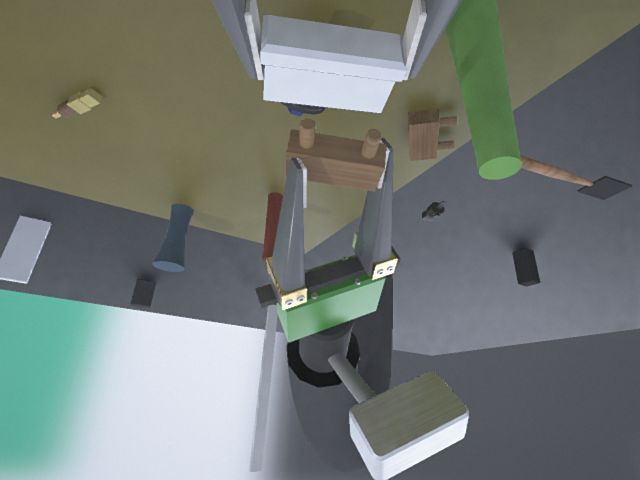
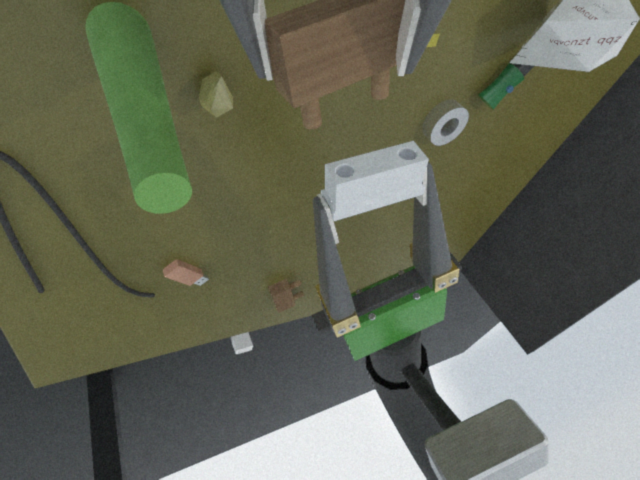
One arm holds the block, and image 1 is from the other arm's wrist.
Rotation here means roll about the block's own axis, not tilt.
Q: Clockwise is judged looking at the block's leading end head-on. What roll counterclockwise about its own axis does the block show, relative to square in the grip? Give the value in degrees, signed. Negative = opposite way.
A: -28

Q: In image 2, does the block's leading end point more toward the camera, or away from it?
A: Away
